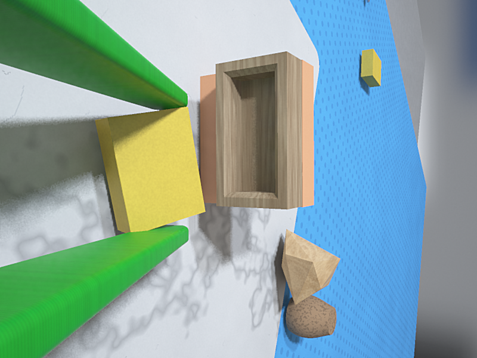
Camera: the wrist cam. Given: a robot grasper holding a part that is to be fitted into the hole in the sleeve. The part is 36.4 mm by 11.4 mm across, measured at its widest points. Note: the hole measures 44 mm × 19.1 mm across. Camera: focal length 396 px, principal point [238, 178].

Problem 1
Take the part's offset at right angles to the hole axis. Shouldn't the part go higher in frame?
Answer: Yes
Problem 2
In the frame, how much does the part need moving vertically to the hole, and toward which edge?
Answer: 11.7 mm, toward the top edge
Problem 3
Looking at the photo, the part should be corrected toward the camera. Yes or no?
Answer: Yes
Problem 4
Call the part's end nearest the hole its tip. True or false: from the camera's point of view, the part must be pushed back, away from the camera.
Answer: False
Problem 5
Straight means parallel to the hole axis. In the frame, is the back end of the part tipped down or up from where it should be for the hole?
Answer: down
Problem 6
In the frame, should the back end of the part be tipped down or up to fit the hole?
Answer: up
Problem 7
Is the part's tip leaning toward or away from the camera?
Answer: It's leaning toward the camera.
